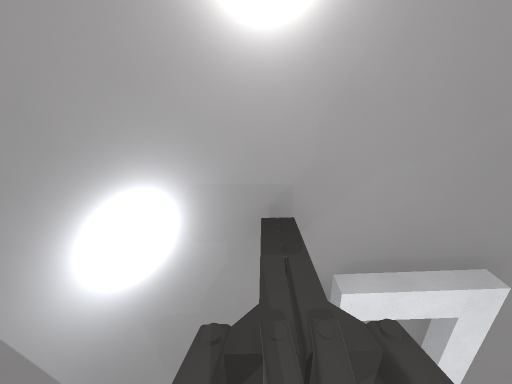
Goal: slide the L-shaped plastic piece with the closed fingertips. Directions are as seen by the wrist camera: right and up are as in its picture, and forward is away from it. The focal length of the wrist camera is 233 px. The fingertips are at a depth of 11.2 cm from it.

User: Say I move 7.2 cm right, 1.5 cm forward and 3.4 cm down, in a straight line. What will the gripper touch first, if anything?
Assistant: The L-shaped plastic piece
